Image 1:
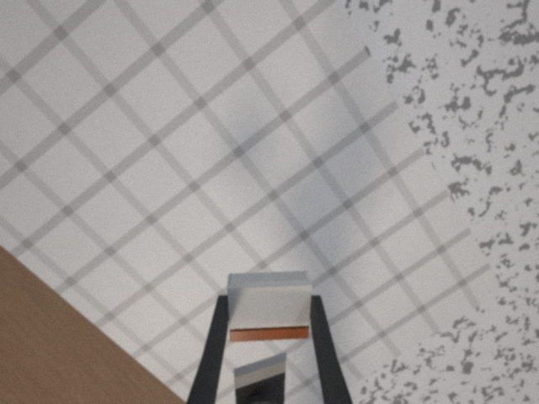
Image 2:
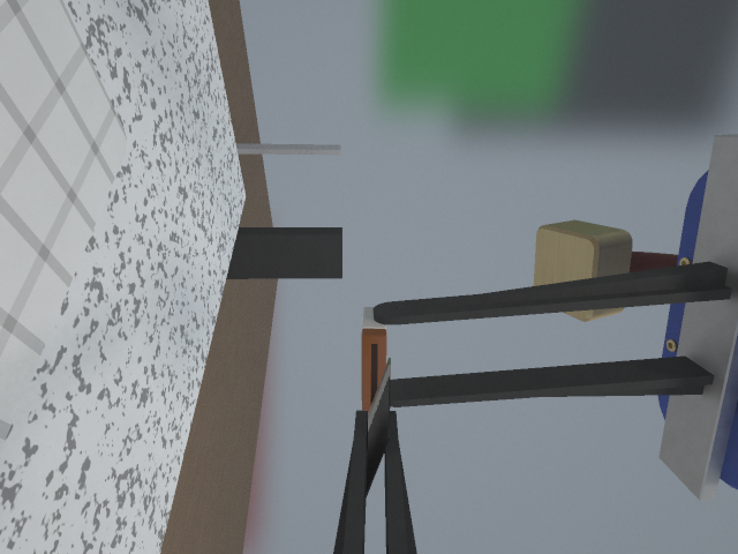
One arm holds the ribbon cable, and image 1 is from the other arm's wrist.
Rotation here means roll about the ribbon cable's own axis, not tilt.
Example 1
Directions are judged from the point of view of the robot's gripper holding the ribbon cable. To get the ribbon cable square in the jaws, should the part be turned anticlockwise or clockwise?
anticlockwise

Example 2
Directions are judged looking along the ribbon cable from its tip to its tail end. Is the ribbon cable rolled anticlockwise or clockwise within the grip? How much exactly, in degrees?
anticlockwise, 17 deg

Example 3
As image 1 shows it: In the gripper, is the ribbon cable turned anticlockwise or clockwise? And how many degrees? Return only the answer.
anticlockwise, 17 deg
